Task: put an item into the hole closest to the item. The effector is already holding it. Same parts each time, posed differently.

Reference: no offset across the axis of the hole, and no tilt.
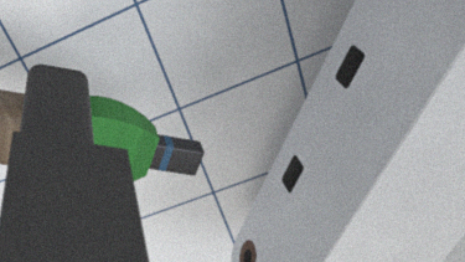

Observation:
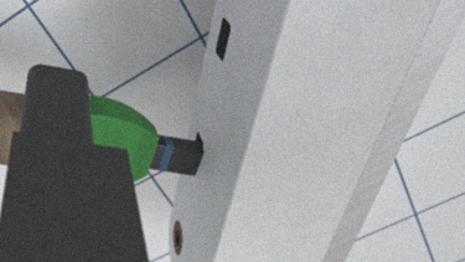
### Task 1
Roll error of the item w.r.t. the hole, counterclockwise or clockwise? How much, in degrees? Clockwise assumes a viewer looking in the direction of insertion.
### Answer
counterclockwise, 3 degrees
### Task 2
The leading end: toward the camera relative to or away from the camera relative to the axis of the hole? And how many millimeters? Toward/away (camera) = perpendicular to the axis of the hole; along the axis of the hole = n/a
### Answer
toward, 3.6 mm
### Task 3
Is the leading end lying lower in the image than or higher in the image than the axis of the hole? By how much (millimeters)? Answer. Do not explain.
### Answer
lower, 2.3 mm
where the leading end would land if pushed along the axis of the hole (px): (201, 158)

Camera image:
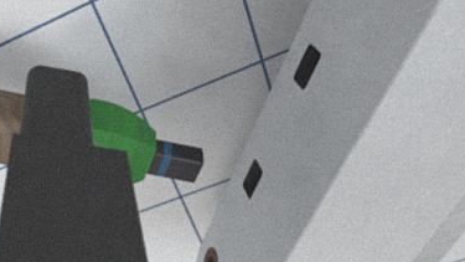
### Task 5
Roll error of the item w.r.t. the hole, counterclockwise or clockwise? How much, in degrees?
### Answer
clockwise, 12 degrees
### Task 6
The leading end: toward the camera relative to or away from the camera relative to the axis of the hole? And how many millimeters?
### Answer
away, 1.8 mm
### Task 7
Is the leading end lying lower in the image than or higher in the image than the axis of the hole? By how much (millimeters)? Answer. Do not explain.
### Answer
higher, 1.3 mm
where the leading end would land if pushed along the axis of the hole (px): (250, 174)

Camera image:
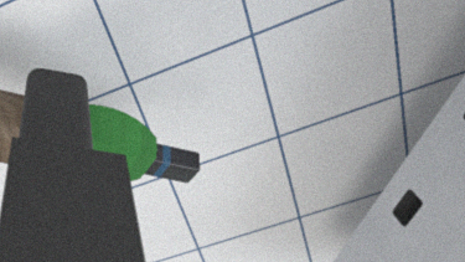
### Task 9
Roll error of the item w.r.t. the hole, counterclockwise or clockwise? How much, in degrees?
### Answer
clockwise, 25 degrees
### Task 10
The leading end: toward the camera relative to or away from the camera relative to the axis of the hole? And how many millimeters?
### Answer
away, 3.9 mm
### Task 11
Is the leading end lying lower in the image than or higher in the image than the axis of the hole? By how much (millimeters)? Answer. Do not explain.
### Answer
0.0 mm
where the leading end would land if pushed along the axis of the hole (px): (397, 206)

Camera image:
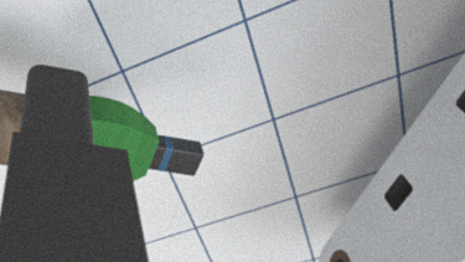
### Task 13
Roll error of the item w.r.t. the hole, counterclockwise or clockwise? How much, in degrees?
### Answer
0 degrees
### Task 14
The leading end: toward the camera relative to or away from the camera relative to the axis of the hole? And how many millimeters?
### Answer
away, 0.1 mm
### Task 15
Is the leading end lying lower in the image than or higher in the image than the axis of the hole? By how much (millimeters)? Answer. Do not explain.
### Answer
higher, 0.5 mm
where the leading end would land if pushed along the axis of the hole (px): (398, 190)

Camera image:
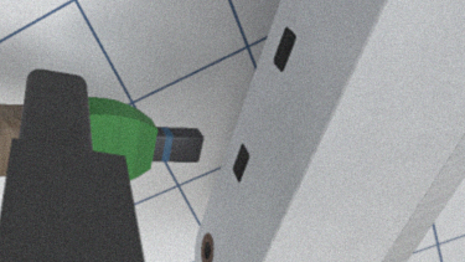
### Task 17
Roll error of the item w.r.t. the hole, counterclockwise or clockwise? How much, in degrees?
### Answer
counterclockwise, 5 degrees
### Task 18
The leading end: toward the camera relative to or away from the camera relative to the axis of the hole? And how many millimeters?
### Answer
away, 3.4 mm
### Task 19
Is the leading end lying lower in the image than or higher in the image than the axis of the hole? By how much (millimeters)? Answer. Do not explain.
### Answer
higher, 3.8 mm
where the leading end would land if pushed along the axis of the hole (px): (237, 149)

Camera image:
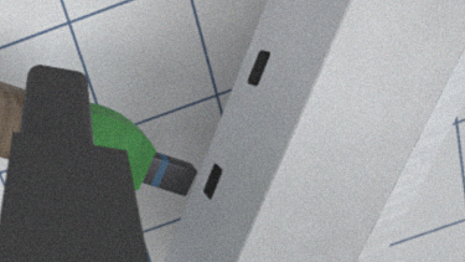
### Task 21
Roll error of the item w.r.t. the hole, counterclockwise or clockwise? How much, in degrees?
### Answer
clockwise, 3 degrees
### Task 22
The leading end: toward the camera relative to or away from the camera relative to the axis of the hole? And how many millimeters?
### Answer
toward, 0.2 mm
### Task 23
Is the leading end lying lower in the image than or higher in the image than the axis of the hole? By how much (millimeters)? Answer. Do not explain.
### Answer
lower, 1.6 mm
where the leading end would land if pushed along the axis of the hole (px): (211, 186)

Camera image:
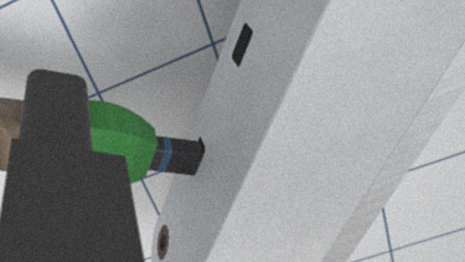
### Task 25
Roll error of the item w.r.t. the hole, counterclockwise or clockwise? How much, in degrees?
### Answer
clockwise, 10 degrees
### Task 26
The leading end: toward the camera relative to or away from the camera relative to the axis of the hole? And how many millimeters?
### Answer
toward, 1.4 mm
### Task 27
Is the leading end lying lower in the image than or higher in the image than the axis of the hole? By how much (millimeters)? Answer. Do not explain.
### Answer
lower, 0.8 mm
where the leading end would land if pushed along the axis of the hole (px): (198, 158)
